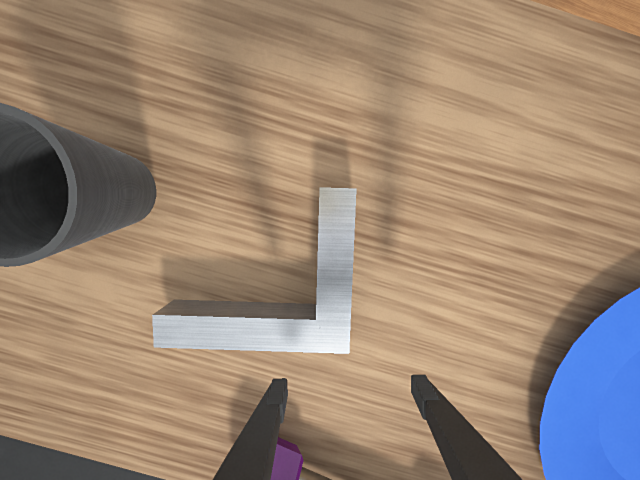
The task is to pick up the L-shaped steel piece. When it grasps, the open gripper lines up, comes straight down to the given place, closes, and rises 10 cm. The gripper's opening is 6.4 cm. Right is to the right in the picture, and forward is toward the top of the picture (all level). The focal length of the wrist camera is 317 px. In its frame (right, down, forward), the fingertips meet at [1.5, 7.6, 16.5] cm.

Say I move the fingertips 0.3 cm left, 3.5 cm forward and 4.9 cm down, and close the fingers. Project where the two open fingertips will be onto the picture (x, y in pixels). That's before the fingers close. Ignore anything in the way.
[291, 293] and [388, 290]

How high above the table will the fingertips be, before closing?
1.0 cm

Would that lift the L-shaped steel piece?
Yes.
